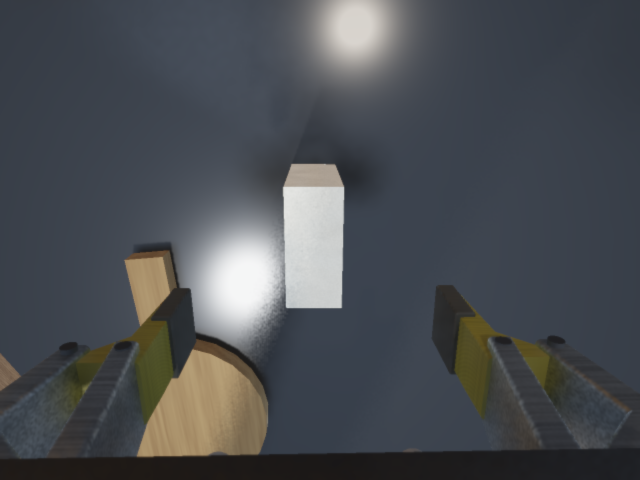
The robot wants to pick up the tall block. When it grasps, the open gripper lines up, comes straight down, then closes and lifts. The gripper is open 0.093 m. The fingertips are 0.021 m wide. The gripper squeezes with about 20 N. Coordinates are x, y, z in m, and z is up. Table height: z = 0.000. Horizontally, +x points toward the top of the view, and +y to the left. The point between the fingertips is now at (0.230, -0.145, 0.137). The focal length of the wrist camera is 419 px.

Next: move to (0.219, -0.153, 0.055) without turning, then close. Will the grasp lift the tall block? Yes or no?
Yes

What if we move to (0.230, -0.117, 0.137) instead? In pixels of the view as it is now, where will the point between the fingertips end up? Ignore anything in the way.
(243, 314)

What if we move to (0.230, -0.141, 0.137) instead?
(304, 314)
